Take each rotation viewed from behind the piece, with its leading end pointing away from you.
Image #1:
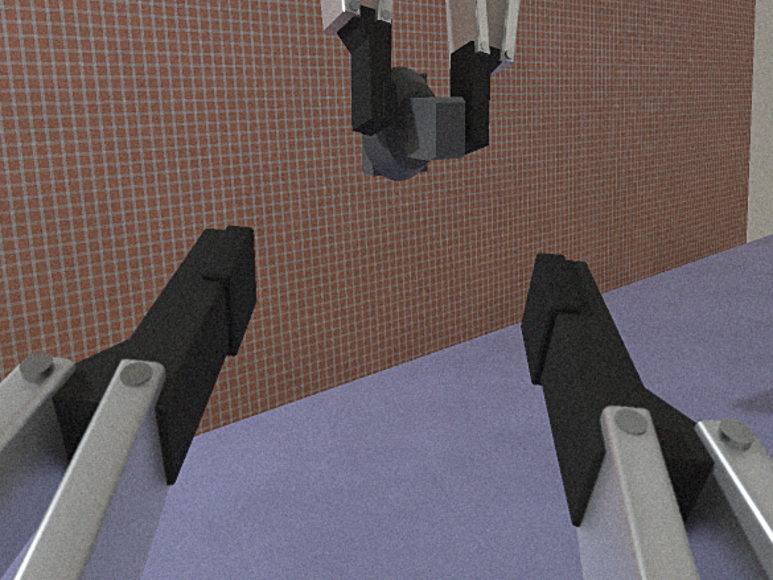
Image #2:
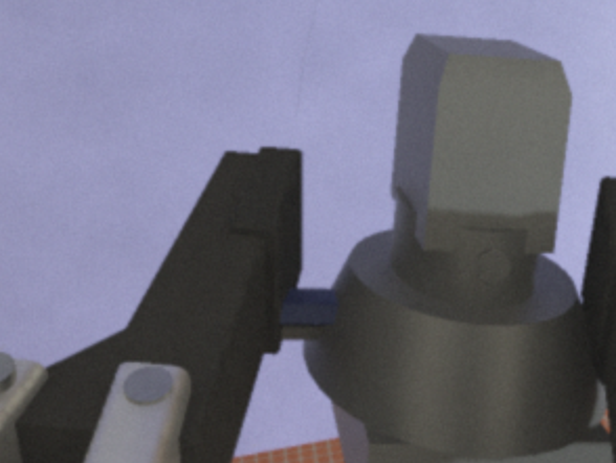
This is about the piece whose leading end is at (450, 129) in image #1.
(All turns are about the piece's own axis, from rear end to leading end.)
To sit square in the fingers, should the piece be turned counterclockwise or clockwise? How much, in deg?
14° counterclockwise

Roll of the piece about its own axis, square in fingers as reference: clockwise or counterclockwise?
Clockwise
